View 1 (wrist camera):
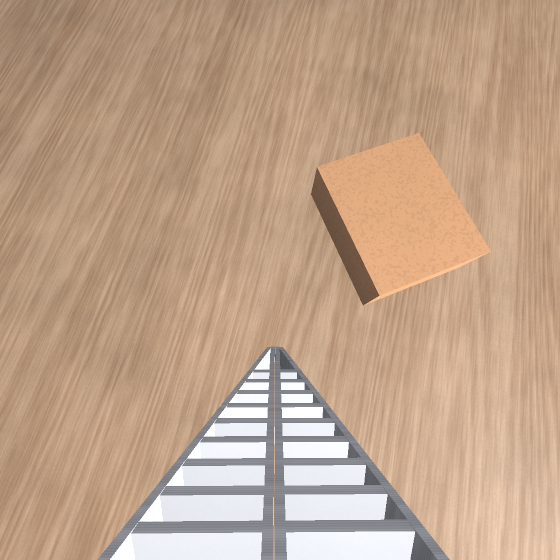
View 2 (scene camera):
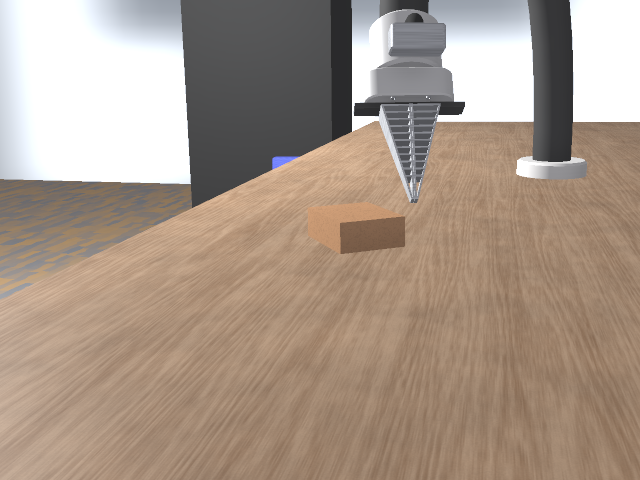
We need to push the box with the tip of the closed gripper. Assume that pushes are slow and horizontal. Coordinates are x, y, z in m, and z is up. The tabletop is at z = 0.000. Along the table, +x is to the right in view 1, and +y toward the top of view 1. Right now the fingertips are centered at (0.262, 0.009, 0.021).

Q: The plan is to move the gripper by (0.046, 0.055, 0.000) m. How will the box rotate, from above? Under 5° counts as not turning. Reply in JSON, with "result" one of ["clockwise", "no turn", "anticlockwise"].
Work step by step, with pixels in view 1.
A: The push goes from (274, 357) to (370, 240).
In view 1, it goes mostly up.
The center of mass is at (390, 219). Projected to the push's height, it's at (397, 212).
The push's line passes through the center of mass.
Pushing up, through the center of mass, slides it with almost no turn.
Answer: {"result": "no turn"}
